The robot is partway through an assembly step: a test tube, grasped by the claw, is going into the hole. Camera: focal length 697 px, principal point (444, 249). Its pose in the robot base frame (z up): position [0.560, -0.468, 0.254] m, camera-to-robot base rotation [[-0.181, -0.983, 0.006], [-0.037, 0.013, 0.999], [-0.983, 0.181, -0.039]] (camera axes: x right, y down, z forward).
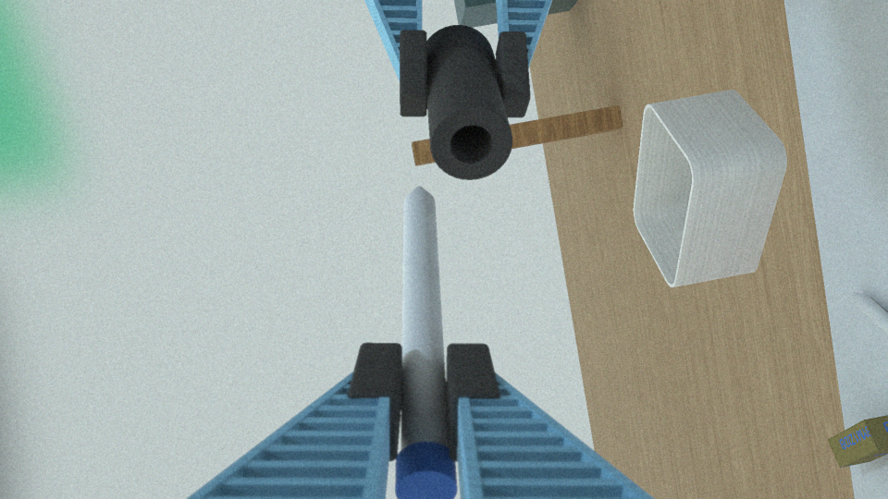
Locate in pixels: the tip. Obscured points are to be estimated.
(419, 189)
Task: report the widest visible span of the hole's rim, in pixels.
43 px
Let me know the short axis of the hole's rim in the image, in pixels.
38 px
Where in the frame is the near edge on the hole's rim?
(470, 125)
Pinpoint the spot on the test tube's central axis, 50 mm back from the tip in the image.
(421, 305)
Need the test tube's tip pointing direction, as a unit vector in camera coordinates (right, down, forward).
[-0.04, -0.57, 0.82]
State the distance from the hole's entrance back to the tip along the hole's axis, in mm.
0.5 mm
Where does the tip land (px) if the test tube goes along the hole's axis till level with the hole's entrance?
(419, 188)
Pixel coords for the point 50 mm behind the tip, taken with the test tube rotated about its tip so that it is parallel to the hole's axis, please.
(423, 306)
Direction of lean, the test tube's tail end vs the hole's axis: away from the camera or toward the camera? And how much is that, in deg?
toward, 0.5 degrees
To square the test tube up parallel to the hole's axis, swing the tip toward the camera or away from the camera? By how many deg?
toward, 0.5 degrees
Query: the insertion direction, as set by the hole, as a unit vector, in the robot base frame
[0.58, 0.81, -0.09]
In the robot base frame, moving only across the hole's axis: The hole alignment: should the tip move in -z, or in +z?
-z
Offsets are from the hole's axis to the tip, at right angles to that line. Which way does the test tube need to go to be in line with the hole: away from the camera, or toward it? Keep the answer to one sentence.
It needs to go toward the camera.
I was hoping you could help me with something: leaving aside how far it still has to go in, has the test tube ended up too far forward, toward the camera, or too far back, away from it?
back
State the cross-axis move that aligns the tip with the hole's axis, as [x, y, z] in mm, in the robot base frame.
[8.3, -7.7, -15.7]
